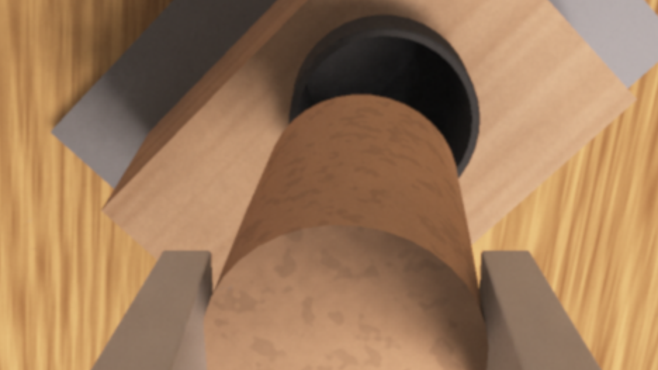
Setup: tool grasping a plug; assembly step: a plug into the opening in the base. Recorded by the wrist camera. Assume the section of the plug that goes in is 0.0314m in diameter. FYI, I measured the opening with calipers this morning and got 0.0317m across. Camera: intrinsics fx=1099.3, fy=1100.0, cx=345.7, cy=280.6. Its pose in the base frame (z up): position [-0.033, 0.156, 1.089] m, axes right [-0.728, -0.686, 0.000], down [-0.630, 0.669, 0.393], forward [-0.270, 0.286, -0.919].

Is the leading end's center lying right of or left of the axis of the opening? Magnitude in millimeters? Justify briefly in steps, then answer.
Leading end at (361, 185), opening at (384, 124)
Gap along the axis ≈ 34.7 mm
Pushed straight in, it lands at (359, 125)
Its miss has a component of 25.3 px left
Scale that way ≈ 5.54 px/mm
Offset = 25.3 / 5.54 = 4.6 mm
Answer: left, 4.6 mm
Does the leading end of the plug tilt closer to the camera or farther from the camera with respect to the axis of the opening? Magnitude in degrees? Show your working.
If it were straight, the plug would be seen about 18° from end-on
It's seen about 25° from end-on
Its tail end leans 25 - 18 = 7° farther from the camera, so its leading end points closer to the camera
Answer: closer, 7°
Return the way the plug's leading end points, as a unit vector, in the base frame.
[0.04, -0.13, -0.99]
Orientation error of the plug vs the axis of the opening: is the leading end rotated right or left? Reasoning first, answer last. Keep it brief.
Leading end at (361, 185)
30 mm back along its center line: (351, 285)
If it were straight, that would be at (364, 259)
The difference has a component of 16.1 px left
At about 7.86 px/mm, that's 16.1 / 7.86 = 2.0 mm
Its tail end leans asin(2.0 / 30) = 4° that way, so its leading end points right
Answer: right
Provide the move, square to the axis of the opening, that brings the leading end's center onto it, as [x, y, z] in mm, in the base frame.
[-3.2, -3.2, 0.0]
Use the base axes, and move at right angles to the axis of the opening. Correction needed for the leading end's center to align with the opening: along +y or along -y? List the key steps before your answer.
Move right ≈ 4.6 mm, along [-0.66, -0.75, 0.00]
Move farther from the camera ≈ 0.2 mm, along [-0.75, 0.66, 0.00]
y: 4.6 × -0.75 + 0.2 × 0.66 = -3.3 mm
Answer: -y
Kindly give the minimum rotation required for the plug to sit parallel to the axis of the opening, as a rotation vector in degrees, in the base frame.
[7, 2, 0]
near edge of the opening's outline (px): (377, 36)
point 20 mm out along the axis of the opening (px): (388, 156)
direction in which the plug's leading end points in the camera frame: [0.06, -0.50, 0.86]
